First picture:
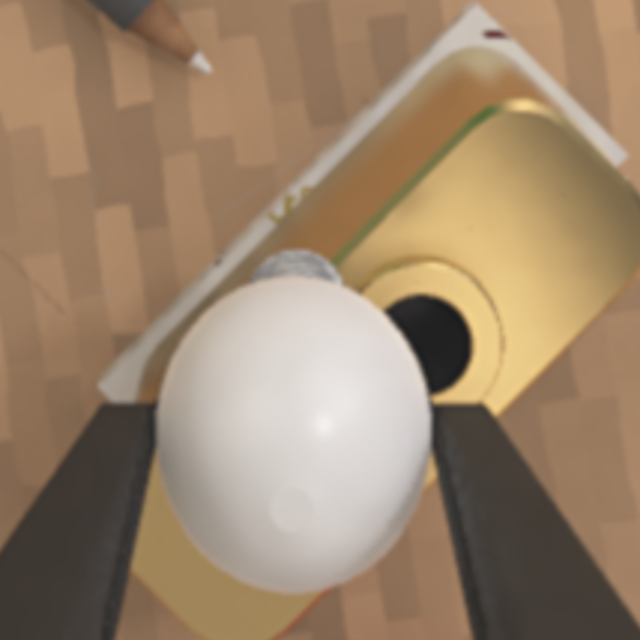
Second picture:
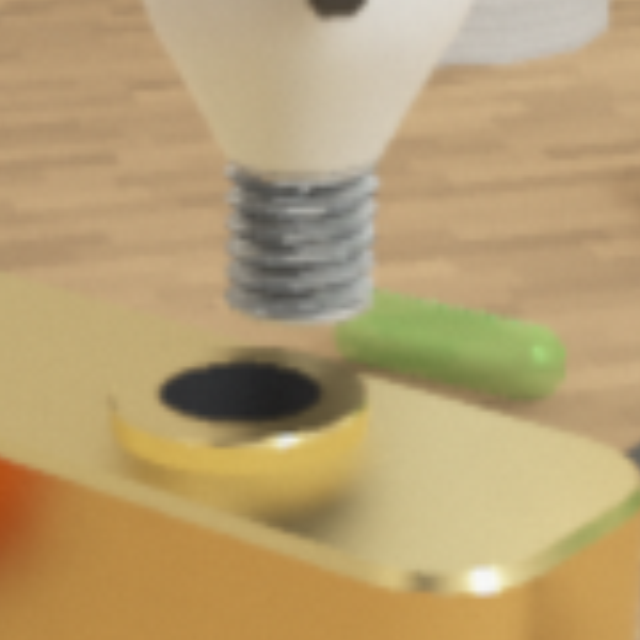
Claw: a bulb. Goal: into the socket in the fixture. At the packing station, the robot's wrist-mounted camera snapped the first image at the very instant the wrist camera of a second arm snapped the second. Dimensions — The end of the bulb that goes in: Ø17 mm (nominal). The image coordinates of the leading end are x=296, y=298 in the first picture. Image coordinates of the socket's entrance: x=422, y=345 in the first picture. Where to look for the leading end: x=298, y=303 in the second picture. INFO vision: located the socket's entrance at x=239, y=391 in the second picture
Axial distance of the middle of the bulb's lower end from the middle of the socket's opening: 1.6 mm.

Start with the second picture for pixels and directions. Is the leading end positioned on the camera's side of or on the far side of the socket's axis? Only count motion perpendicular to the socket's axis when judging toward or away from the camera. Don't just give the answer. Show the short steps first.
The second picture: leading end at x=298, y=303, socket at x=239, y=391
The first picture: leading end at x=296, y=298, socket at x=422, y=345
Let g be the gap along the axis, d the offset away from the second picture's camera, and s the offset to the right in the second picture
s ≈ 6.3 mm
In the second picture it looks 9.6 mm out along the axis: 0.93 g + 0.37 d = 9.6
In the first picture it looks -18.5 mm across the axis (right is positive): -0.94 d + 0.33 s = -18.5
Solving: g = 1.6 mm, d = 21.9 mm
So: Far side

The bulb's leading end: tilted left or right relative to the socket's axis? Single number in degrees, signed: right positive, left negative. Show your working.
Leading end at x=298, y=303
30 mm back along its center line: x=306, y=24
If it were straight, that would be at x=302, y=25
The difference has a component of 3.5 px right
At about 9.54 px/mm, that's 3.5 / 9.54 = 0.4 mm
Its rear end leans asin(0.4 / 30) = 1° that way, so its leading end points left
So: -1
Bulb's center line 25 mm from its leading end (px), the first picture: x=294, y=374
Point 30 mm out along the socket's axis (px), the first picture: x=446, y=451
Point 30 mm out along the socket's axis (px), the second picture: x=239, y=101
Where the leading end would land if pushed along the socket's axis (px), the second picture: x=298, y=317
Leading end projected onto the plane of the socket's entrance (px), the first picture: x=296, y=293

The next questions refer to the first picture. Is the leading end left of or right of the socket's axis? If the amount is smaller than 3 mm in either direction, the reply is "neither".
Left
